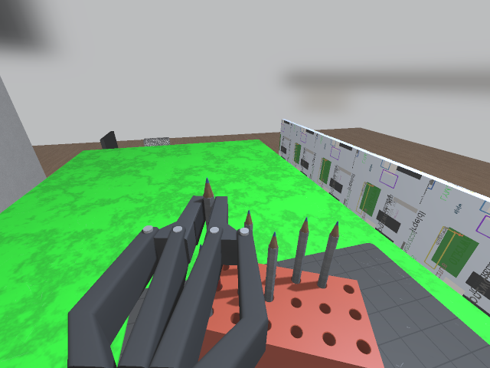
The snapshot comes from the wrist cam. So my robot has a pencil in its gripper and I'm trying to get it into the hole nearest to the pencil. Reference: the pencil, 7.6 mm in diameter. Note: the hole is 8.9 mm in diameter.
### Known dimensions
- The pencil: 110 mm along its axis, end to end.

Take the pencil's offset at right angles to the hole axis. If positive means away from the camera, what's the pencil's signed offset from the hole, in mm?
-2.8 mm
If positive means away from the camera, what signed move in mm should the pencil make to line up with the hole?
+2.8 mm
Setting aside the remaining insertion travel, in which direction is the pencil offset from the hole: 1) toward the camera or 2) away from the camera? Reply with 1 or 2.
1
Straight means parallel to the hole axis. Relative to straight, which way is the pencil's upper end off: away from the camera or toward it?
Its upper end is off toward the camera.
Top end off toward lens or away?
toward
